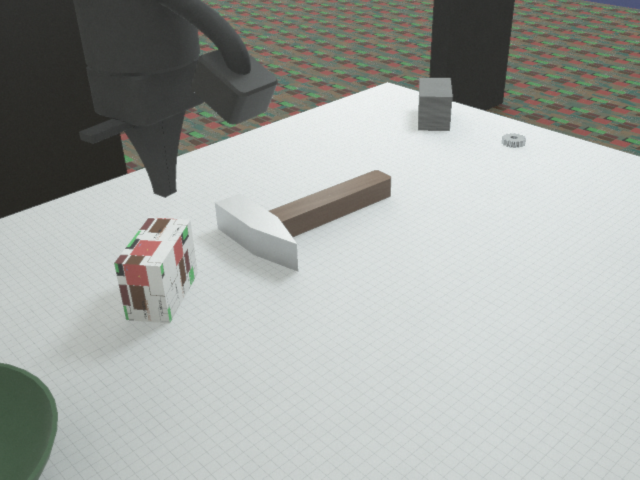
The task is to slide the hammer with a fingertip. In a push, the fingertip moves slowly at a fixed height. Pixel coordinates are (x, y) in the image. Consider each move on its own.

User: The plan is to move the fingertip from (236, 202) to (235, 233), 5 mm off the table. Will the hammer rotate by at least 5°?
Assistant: Yes.

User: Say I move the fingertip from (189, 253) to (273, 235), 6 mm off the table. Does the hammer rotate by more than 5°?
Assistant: Yes

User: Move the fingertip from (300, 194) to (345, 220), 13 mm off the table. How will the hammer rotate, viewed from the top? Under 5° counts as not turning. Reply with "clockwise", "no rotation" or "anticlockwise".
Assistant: clockwise

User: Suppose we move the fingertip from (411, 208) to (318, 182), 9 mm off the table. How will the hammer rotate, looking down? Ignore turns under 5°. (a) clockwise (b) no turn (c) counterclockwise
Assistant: c
